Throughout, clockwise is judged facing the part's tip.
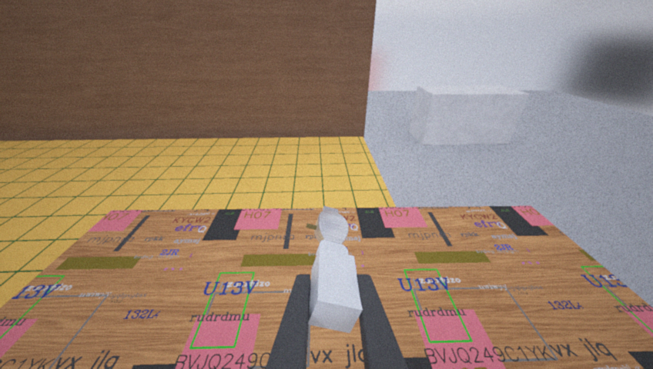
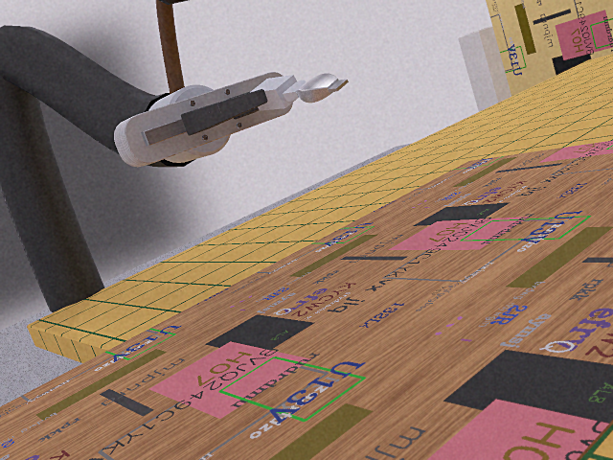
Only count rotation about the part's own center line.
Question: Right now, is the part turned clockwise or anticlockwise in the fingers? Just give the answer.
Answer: anticlockwise
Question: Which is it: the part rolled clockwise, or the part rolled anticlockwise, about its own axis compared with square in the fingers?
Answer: anticlockwise
